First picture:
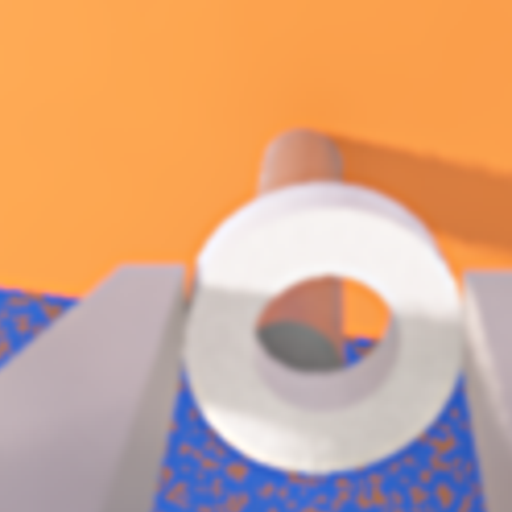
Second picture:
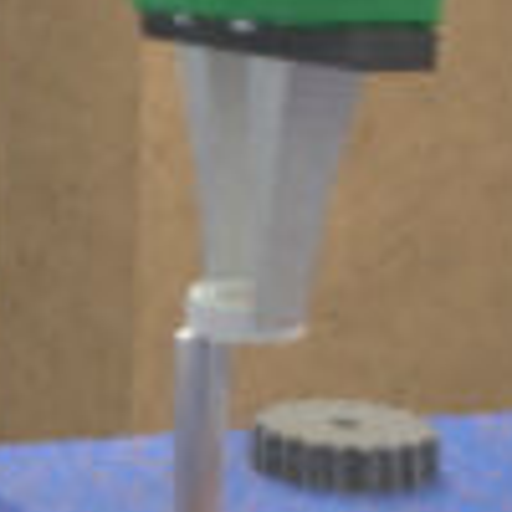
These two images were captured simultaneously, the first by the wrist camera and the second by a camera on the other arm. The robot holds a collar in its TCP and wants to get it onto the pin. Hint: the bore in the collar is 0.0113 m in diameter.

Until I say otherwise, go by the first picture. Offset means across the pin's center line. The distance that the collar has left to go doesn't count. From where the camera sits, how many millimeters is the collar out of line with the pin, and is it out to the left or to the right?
2 mm, to the right

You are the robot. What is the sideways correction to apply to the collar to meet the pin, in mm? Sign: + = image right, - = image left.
-2 mm

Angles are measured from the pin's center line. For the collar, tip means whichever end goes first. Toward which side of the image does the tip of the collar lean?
Left

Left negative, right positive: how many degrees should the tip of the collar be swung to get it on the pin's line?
5°

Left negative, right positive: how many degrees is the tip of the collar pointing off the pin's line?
-5°

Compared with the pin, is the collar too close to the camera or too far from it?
Too close
